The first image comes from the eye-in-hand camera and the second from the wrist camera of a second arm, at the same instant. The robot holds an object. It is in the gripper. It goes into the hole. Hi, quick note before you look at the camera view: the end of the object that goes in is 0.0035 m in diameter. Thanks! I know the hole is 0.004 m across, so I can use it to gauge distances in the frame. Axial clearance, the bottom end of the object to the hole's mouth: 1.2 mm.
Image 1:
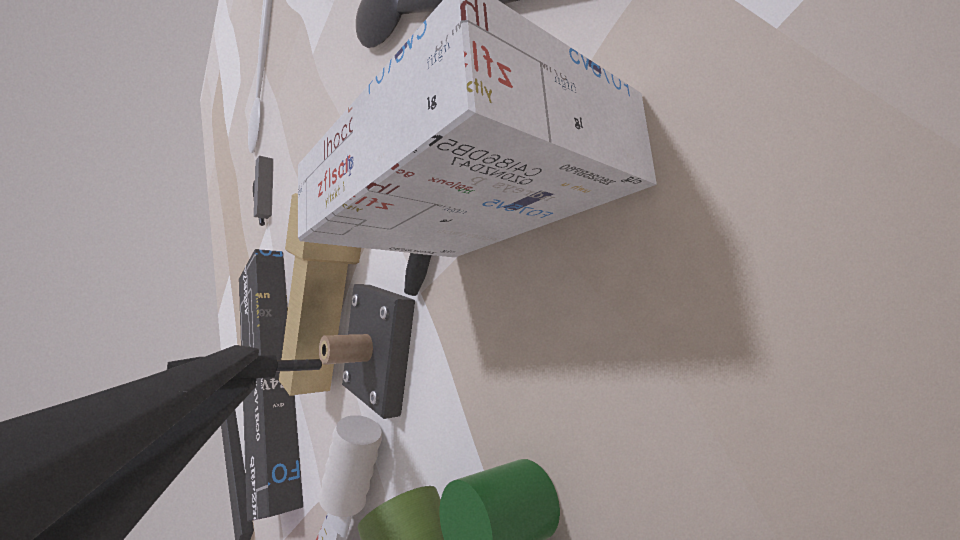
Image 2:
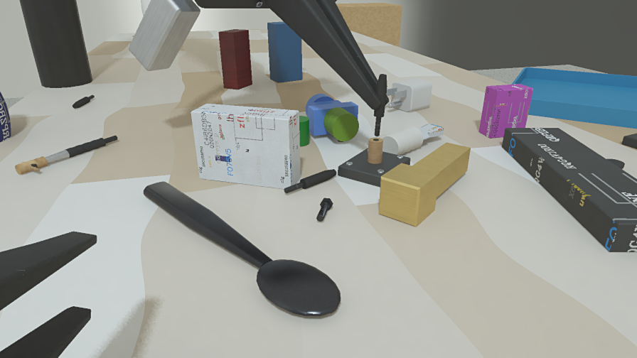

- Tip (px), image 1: (320, 364)
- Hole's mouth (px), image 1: (324, 350)
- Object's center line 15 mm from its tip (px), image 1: (270, 366)
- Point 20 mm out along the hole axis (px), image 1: (257, 353)
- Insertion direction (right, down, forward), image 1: [0.76, 0.07, 0.65]
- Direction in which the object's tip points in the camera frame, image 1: [0.79, 0.09, 0.60]
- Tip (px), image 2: (376, 135)
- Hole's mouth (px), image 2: (375, 139)
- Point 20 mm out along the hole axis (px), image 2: (377, 110)
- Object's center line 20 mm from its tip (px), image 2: (379, 106)
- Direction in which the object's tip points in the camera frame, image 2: [-0.03, 0.88, 0.47]
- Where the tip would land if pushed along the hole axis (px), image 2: (376, 137)
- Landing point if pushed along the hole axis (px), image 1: (324, 364)

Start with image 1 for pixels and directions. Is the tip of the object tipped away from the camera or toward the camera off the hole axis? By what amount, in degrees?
Toward, 3°

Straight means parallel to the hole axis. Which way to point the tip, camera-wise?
Away from the camera.

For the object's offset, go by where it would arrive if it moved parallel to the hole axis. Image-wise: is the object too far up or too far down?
Too far down

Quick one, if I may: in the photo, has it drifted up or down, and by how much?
Down, 4.5 mm

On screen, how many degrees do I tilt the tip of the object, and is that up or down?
2°, up

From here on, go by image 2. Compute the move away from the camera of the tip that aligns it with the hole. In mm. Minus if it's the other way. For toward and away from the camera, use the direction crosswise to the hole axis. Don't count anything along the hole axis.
-4.5

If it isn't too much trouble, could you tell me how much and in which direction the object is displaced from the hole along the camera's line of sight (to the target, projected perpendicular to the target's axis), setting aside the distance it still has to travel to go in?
4.5 mm away from the camera
